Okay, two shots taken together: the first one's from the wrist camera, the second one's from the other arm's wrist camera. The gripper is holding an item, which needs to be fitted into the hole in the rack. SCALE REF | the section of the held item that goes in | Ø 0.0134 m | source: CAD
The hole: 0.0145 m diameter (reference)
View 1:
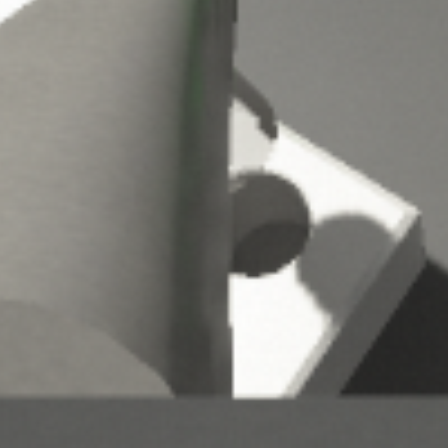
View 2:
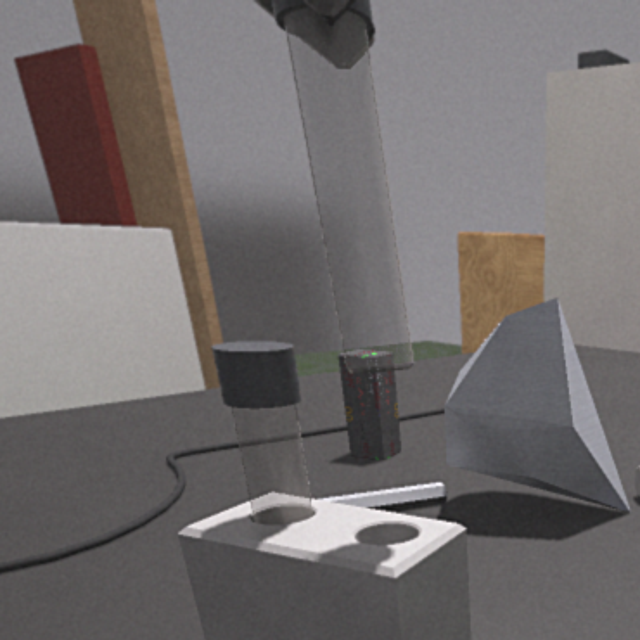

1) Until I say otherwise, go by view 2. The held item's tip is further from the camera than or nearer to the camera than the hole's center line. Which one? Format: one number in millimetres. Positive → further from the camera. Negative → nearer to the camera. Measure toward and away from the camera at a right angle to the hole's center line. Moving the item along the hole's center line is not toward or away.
0.0

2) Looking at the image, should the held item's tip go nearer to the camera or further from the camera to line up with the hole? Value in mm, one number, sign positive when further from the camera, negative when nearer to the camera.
0.0

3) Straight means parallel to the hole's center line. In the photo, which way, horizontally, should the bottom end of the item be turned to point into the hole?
Left

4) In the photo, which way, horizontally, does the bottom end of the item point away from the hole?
Right

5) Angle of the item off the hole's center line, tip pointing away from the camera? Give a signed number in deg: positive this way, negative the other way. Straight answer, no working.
-6

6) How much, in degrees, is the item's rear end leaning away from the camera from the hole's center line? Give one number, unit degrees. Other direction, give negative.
6
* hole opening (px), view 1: [256, 223]
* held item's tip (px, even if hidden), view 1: [221, 137]
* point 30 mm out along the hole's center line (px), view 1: [227, 166]
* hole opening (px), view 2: [387, 532]
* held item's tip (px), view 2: [381, 370]
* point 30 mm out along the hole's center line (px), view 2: [373, 396]
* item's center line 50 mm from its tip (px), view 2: [332, 67]
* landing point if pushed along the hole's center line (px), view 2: [396, 531]
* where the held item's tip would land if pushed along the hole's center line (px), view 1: [256, 207]
